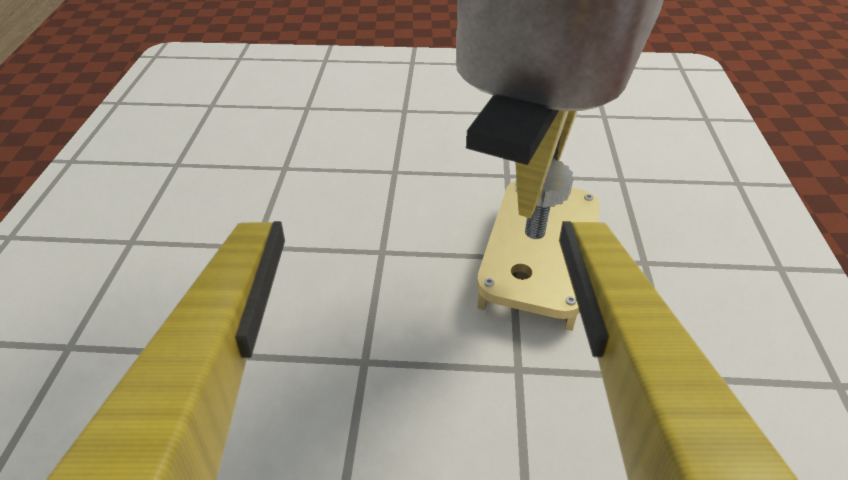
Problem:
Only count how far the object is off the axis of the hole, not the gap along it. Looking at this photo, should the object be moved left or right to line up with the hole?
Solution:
It should be moved left.
